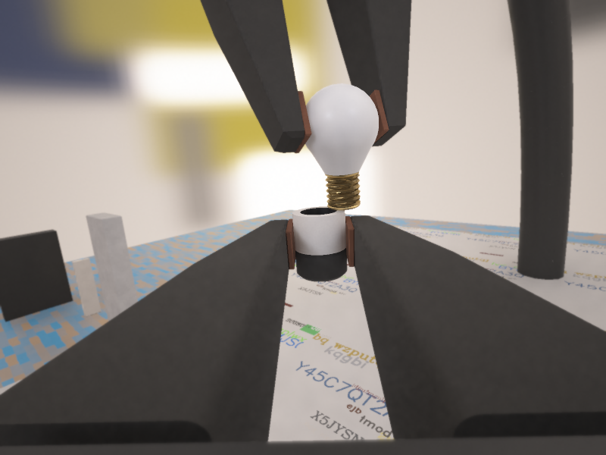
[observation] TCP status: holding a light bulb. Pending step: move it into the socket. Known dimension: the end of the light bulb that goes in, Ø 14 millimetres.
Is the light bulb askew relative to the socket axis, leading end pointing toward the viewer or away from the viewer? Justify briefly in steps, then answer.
If it were straight, the light bulb would be seen about 80° from end-on
It's seen about 73° from end-on
Its rear end leans 80 - 73 = 7° toward the viewer, so its leading end points away from the viewer
Answer: Away
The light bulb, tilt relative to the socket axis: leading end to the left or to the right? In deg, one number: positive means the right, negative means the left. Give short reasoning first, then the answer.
Leading end at (343,205)
30 mm back along its center line: (339,129)
If it were straight, that would be at (340,128)
The difference has a component of 1.7 px to the left
At about 2.65 px/mm, that's 1.7 / 2.65 = 0.6 mm
Its rear end leans asin(0.6 / 30) = 1° that way, so its leading end points to the right
Answer: 1
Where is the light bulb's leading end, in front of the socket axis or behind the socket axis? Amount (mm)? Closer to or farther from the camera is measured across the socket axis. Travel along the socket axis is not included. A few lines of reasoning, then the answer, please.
Leading end at (343,205), socket at (318,211)
Gap along the axis ≈ 1.2 mm
Pushed straight in, it lands at (343,208)
Its miss has a component of 1.3 px away from the viewer
Scale that way ≈ 0.47 px/mm
Offset = 1.3 / 0.47 = 2.8 mm
Answer: Behind, 2.8 mm
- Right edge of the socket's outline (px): (337,210)
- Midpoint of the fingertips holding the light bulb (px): (340,142)
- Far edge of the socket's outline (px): (319,207)
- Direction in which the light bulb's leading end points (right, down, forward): [0.10, 0.93, 0.35]
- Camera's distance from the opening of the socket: 13.2 cm
